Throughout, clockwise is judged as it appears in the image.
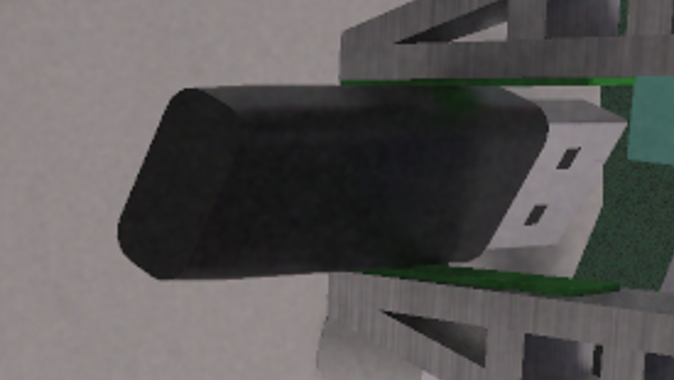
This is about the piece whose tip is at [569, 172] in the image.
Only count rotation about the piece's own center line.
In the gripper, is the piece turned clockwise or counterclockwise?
clockwise
